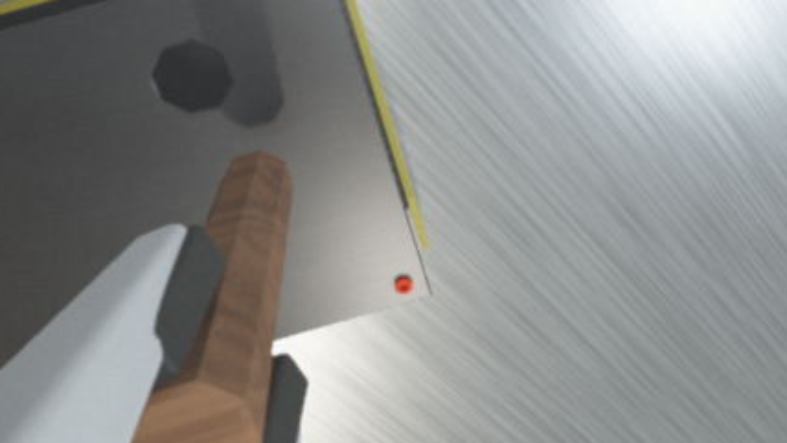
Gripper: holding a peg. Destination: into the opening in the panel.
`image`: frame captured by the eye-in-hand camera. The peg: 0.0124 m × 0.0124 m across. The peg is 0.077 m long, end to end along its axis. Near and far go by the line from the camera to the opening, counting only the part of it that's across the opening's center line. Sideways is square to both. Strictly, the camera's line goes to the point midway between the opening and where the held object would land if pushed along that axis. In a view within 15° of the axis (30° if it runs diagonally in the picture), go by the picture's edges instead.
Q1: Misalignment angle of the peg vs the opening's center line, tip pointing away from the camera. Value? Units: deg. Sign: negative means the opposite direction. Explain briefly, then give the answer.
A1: Tip at (258, 181)
50 mm back along its center line: (225, 309)
If it were straight, that would be at (229, 353)
The difference has a component of 40.3 px nearer to the camera
At about 6.44 px/mm, that's 40.3 / 6.44 = 6.3 mm
Its rear end leans asin(6.3 / 50) = 7° that way, so its tip points further from the camera
Answer: 7
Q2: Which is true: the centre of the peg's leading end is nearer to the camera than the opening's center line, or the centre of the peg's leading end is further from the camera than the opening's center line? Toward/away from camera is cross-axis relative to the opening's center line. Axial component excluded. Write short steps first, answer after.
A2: Tip at (258, 181), opening at (190, 78)
Gap along the axis ≈ 14.7 mm
Pushed straight in, it lands at (263, 149)
Its miss has a component of 48.9 px further from the camera
Scale that way ≈ 4.54 px/mm
Offset = 48.9 / 4.54 = 10.8 mm
Answer: further
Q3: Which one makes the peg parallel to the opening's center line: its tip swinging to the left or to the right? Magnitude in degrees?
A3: left, 2°
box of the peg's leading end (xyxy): [228, 153, 288, 208]
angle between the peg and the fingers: 14°
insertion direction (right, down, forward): [-0.14, -0.36, 0.92]
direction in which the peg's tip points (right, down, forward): [-0.14, -0.24, 0.96]
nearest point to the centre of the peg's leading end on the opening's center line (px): (178, 105)
